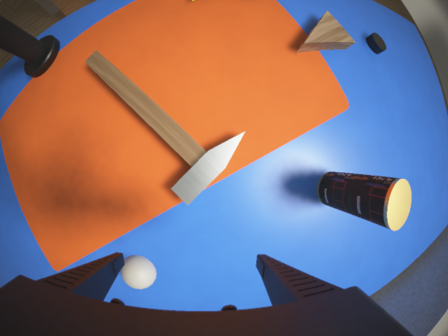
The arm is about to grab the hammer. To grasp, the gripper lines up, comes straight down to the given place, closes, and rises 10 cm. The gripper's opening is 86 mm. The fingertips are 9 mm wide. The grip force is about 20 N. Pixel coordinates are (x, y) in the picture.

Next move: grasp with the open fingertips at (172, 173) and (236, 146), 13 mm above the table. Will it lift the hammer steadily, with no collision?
No.
